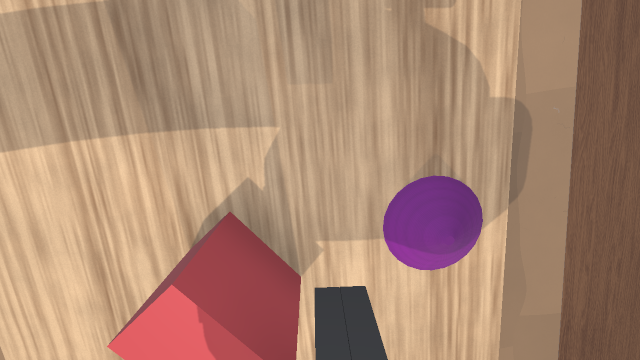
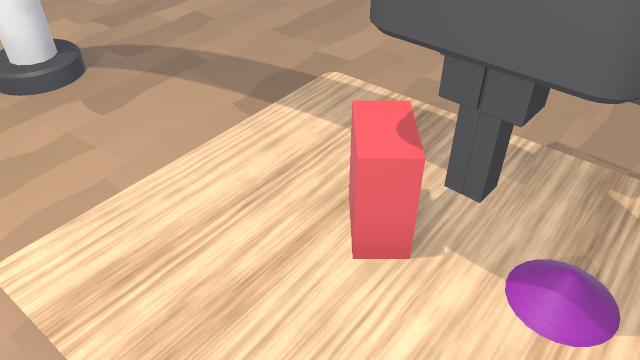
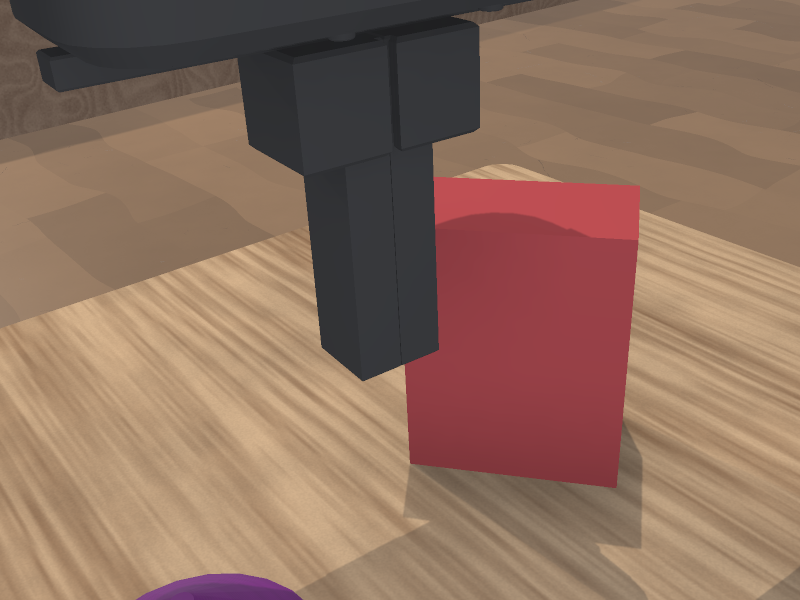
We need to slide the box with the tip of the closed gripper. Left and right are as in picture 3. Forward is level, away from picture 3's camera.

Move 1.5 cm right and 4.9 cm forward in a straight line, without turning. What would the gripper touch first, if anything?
The box
